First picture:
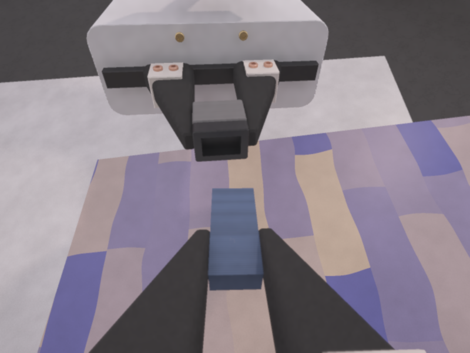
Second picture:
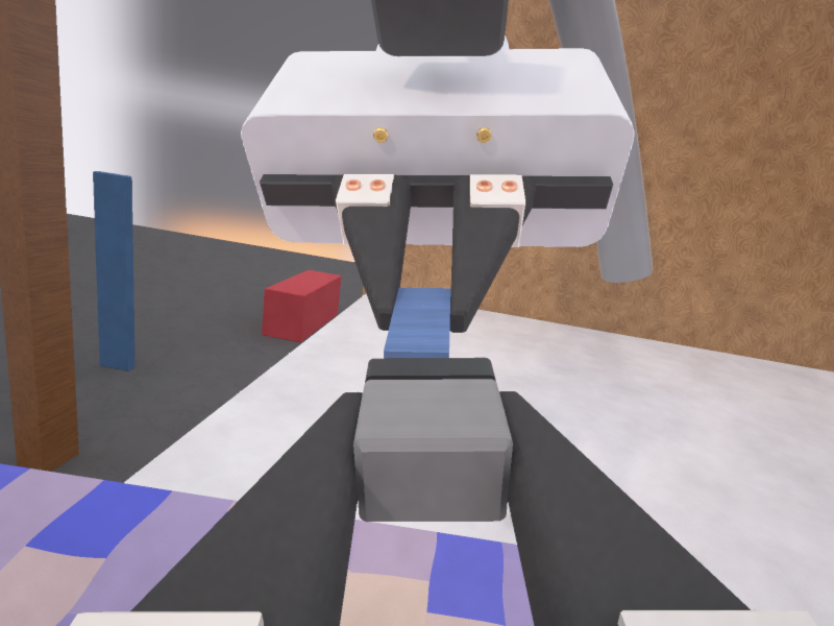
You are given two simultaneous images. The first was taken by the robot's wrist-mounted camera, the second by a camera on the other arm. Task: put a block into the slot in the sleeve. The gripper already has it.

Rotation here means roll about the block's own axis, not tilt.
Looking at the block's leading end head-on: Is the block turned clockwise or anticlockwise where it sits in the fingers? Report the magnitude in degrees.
Anticlockwise, 0.6°
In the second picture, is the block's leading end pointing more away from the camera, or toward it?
Toward
